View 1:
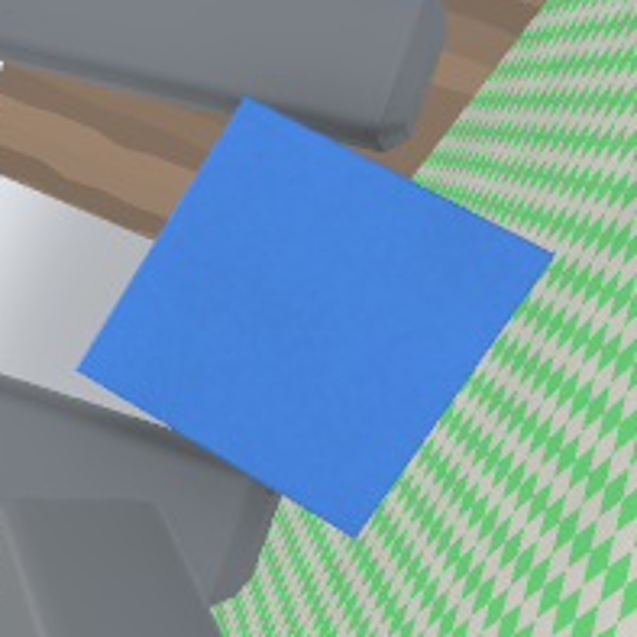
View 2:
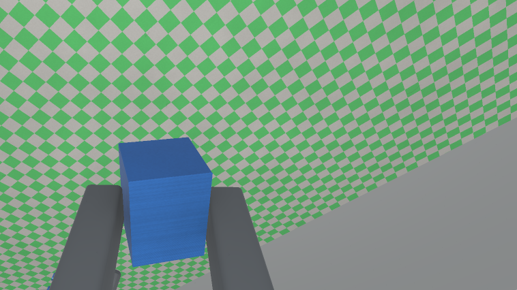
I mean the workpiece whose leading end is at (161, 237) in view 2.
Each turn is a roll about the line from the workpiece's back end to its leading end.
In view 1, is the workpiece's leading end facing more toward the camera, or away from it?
Toward

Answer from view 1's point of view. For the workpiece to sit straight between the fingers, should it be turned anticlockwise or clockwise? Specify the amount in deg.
Anticlockwise, 13.6°

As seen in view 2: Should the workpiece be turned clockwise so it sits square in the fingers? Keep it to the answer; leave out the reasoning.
Yes
